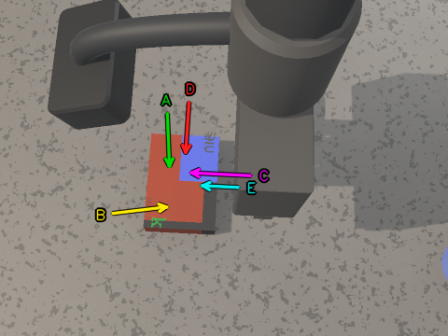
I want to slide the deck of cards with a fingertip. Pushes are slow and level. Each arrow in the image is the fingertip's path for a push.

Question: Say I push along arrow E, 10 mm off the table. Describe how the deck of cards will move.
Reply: It slides along with almost no turn.
